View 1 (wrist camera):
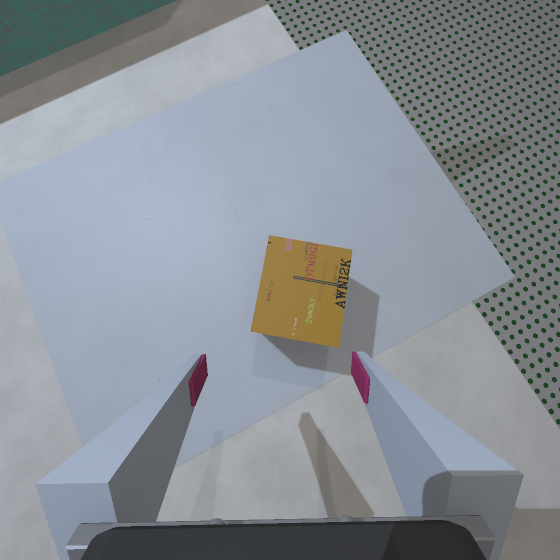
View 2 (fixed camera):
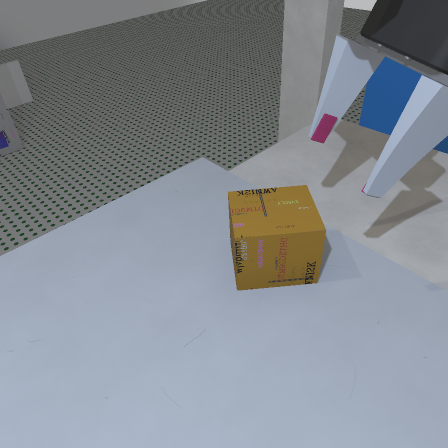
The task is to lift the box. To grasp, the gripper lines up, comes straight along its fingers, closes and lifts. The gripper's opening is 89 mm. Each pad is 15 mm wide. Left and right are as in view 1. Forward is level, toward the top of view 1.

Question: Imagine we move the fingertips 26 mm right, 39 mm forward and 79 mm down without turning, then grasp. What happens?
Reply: A finger hits the box on the way in.

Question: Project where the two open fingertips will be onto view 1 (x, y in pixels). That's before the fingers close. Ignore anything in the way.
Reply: [259, 309] and [354, 308]

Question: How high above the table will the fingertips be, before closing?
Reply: 46 mm

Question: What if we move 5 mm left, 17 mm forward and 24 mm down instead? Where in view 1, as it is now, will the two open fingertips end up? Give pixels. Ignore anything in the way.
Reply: [210, 335] and [334, 333]

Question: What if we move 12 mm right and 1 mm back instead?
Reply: [226, 366] and [370, 364]

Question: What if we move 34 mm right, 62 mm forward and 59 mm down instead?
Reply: [266, 281] and [368, 280]

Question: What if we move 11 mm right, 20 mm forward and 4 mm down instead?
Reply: [226, 331] and [364, 328]
